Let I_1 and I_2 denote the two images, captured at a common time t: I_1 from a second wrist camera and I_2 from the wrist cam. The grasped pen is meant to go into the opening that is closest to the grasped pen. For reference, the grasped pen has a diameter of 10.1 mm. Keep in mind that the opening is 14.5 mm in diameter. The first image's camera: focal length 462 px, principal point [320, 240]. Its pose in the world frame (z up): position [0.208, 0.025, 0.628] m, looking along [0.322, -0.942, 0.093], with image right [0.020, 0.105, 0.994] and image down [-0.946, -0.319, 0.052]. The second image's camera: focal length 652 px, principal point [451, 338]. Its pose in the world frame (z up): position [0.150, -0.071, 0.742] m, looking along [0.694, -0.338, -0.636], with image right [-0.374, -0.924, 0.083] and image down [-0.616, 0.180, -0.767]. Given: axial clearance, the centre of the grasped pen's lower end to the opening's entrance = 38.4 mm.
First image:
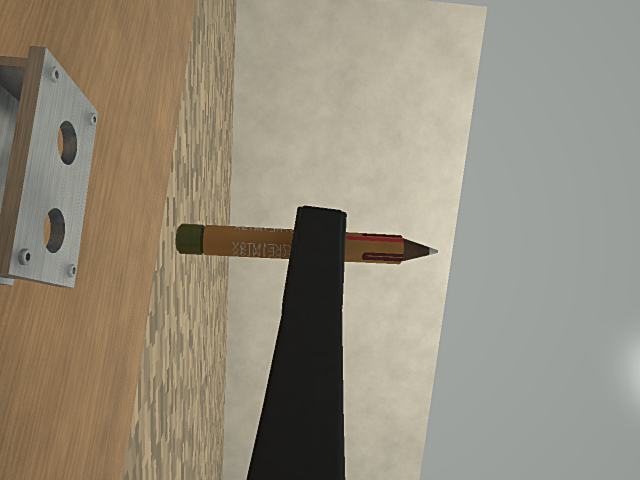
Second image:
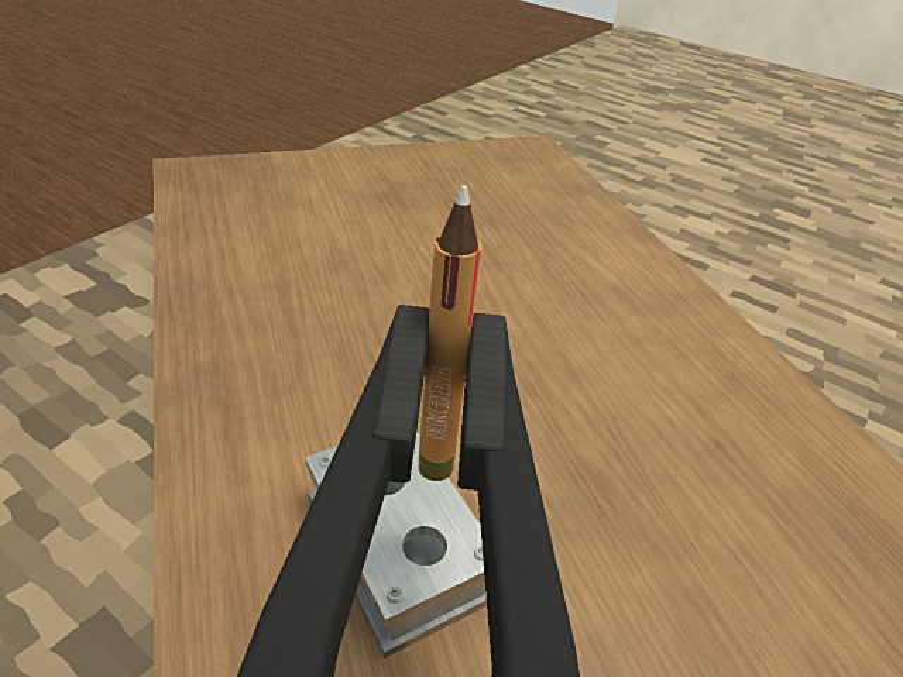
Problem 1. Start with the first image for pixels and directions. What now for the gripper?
It's lined up and straight, so guide it straight in.
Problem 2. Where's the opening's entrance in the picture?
[54, 230]
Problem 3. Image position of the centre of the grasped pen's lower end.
[178, 238]
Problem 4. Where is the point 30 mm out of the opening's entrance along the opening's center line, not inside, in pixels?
[151, 235]
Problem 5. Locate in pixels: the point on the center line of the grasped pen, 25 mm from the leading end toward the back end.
[255, 242]
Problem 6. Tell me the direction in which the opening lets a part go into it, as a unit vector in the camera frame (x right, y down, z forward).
[-0.99, -0.05, -0.09]
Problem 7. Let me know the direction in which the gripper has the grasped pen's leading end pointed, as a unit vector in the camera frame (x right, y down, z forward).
[-0.99, -0.05, -0.09]
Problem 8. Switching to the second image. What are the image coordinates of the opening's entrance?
[424, 545]
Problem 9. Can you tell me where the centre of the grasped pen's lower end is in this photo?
[435, 469]
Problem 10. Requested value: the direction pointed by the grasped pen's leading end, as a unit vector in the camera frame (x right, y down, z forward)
[-0.08, 0.77, 0.64]
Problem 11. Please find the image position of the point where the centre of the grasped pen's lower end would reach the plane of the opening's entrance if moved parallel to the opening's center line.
[427, 545]
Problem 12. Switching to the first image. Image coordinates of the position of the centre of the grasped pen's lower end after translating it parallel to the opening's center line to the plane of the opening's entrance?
[55, 232]
